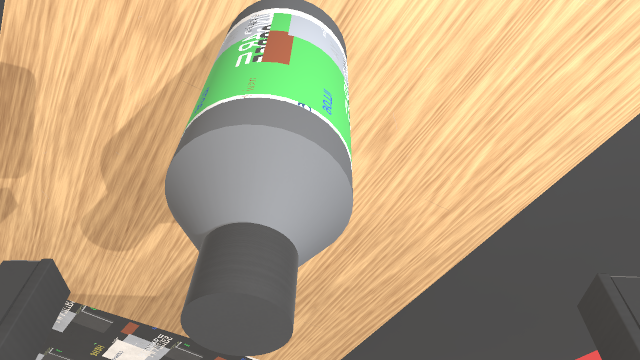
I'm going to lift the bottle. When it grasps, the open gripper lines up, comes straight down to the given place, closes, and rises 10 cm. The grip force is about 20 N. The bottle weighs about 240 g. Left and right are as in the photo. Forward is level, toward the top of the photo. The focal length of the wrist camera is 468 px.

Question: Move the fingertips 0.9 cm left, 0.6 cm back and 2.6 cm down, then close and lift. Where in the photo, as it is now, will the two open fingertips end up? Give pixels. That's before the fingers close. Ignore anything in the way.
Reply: [83, 208] and [499, 218]

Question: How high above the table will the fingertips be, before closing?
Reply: 13.0 cm

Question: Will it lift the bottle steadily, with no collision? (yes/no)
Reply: no
